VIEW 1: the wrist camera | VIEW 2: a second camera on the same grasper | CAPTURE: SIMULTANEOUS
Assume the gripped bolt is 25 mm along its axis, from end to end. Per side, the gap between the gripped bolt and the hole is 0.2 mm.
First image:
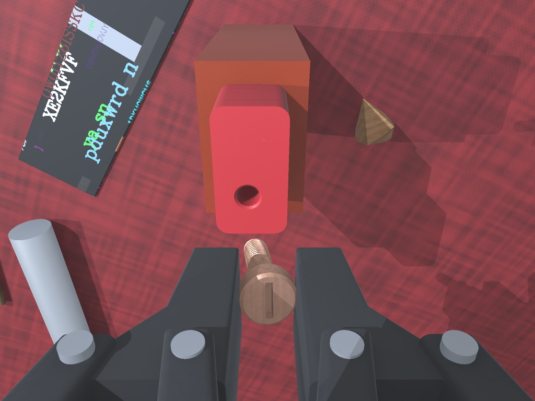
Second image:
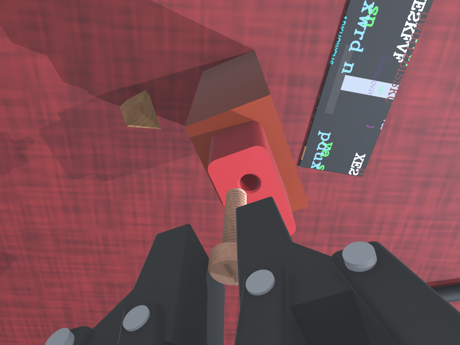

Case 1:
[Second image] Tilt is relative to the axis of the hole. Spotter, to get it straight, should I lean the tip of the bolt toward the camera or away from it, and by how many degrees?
Away from the camera, 14°

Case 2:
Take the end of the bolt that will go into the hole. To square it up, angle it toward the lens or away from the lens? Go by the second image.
Away from the lens

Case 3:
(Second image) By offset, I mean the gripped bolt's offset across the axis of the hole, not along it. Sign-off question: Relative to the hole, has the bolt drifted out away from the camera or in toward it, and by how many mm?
In toward the camera, 5 mm

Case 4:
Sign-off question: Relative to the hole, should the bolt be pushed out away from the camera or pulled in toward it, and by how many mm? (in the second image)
Out away from the camera, 5 mm

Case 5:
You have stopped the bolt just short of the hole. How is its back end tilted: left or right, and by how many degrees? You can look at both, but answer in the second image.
Left, 4°

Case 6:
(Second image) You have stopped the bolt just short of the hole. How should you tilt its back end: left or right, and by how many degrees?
Right, 4°

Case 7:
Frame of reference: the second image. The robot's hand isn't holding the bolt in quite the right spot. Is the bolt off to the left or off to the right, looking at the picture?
It's off to the left.

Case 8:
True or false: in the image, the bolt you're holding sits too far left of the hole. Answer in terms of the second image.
True

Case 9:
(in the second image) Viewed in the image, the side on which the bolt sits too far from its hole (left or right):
Left
